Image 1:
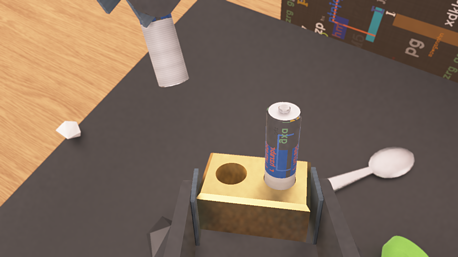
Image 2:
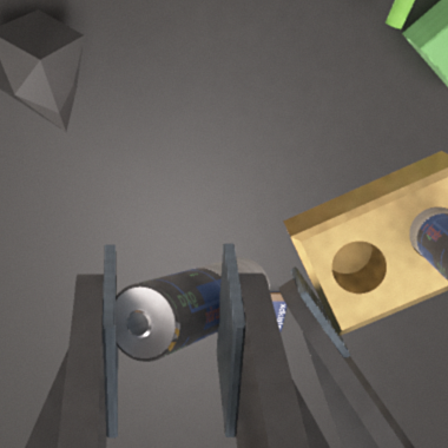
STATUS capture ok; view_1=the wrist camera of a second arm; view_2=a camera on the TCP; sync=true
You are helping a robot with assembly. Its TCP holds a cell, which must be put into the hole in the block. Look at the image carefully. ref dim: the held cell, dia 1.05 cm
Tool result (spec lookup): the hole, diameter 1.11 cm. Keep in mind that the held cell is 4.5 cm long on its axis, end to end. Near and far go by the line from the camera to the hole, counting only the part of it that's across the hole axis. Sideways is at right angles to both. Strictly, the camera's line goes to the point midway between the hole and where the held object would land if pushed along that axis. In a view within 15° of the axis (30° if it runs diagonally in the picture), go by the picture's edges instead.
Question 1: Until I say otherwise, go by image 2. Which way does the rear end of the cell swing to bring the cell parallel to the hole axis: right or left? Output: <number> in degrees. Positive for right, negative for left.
15.0
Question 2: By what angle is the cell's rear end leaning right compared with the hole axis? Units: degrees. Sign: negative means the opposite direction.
-15.0
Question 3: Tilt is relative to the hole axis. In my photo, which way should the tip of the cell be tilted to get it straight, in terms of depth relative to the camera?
Toward the camera
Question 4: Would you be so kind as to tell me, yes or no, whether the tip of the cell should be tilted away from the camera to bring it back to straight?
No
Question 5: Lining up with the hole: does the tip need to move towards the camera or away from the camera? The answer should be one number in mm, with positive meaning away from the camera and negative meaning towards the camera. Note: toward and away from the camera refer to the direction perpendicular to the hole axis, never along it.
13.3
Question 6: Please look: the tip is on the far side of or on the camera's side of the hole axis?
camera's side
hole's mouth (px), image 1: (231, 173)
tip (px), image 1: (174, 82)
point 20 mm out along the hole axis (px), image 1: (229, 127)
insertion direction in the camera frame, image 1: [0.03, 0.79, 0.61]
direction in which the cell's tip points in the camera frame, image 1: [0.23, 0.92, 0.30]
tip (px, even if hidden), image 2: (241, 287)
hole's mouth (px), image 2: (359, 267)
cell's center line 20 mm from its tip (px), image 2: (203, 301)
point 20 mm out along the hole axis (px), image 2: (378, 295)
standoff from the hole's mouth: 27.1 mm
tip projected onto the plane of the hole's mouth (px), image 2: (234, 250)
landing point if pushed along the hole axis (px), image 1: (182, 143)
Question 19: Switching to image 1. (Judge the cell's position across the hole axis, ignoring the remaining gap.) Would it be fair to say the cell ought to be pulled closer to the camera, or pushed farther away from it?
pulled
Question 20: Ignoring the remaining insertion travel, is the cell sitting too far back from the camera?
Yes.
